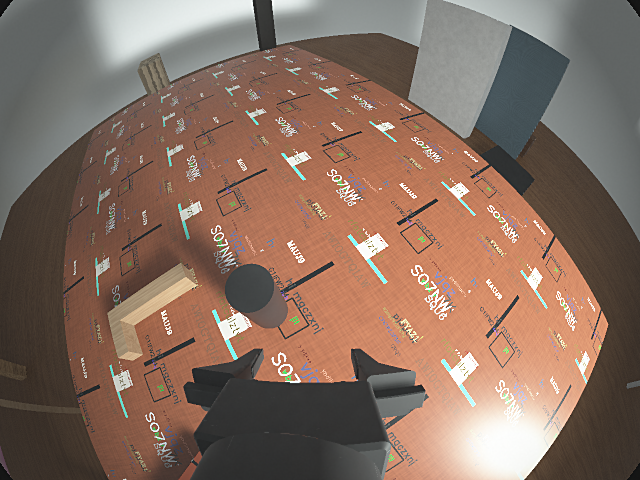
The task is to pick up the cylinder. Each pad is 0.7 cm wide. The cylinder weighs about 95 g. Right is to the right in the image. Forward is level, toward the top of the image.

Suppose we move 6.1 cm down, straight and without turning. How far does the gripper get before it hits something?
All the way

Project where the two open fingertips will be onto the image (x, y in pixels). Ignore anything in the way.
[280, 357] and [343, 357]

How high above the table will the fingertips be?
4.7 cm
